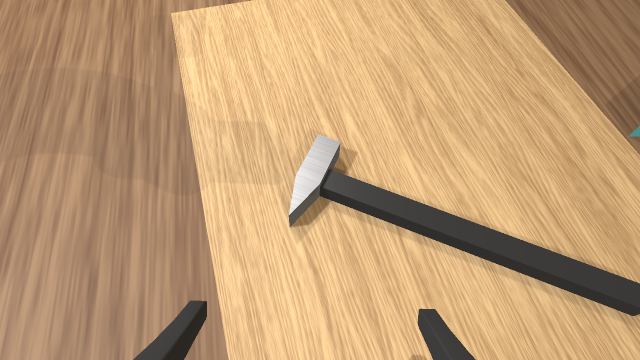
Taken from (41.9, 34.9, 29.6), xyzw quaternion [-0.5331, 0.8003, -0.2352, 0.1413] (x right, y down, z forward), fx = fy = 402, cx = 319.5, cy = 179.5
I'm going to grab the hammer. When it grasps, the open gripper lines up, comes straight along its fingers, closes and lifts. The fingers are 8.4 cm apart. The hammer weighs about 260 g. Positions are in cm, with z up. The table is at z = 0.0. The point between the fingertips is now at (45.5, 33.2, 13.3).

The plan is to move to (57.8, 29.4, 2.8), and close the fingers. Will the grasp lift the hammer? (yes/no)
no

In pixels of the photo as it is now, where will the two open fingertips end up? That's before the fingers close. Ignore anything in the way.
(243, 177) and (349, 181)

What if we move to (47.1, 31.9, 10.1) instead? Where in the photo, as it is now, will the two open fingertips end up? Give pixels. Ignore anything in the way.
(240, 284) and (411, 290)

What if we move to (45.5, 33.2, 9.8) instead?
(222, 327) and (401, 334)

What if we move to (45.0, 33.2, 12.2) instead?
(215, 326) and (417, 333)

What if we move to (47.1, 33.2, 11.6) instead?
(205, 284) and (391, 291)

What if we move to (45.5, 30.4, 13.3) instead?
(274, 281) and (477, 289)

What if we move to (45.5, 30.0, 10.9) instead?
(287, 294) and (467, 300)

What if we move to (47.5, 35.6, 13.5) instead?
(134, 284) and (343, 291)
